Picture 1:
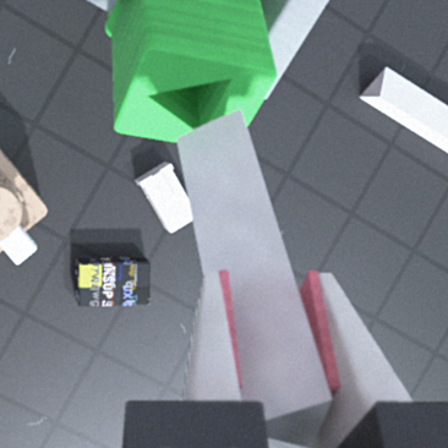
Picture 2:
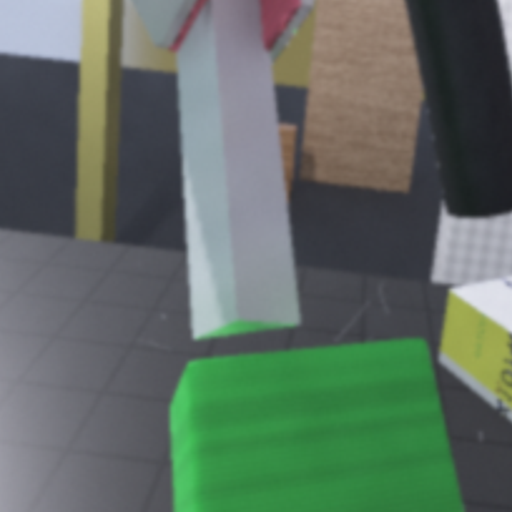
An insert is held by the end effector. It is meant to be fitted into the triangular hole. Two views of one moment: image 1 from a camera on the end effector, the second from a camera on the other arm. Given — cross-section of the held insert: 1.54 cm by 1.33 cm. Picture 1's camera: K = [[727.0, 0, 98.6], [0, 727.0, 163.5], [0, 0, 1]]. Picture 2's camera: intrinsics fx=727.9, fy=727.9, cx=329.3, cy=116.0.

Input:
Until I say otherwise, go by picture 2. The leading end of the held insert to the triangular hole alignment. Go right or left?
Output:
right
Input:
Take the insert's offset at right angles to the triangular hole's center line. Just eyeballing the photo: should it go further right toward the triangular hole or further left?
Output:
It should go further right.
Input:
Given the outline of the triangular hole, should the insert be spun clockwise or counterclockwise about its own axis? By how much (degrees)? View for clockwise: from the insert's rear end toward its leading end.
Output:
clockwise, 14.5°
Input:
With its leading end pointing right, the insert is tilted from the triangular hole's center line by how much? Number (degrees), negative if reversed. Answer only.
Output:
-1.0
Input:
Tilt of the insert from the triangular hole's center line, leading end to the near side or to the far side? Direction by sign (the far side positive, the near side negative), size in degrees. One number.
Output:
+7.8
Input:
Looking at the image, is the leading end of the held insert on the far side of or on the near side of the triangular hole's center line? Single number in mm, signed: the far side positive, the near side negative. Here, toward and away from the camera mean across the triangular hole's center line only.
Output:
+0.4
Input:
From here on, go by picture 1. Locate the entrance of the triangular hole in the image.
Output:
(193, 103)
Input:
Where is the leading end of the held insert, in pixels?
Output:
(216, 136)
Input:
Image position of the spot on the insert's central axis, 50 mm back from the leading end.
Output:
(267, 329)
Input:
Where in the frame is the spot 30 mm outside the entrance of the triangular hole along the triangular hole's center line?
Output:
(206, 213)
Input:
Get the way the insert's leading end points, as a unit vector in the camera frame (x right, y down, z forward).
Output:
[-0.05, -0.68, 0.73]
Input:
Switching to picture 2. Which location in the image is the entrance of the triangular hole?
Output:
(291, 374)
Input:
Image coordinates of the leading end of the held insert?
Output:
(244, 328)
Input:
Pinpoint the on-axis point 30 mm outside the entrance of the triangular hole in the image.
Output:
(265, 173)
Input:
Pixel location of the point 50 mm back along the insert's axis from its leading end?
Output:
(217, 14)
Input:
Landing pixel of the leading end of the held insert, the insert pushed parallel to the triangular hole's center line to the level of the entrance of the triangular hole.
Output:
(249, 381)
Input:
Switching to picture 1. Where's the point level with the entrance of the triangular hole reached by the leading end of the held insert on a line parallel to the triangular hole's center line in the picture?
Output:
(213, 112)
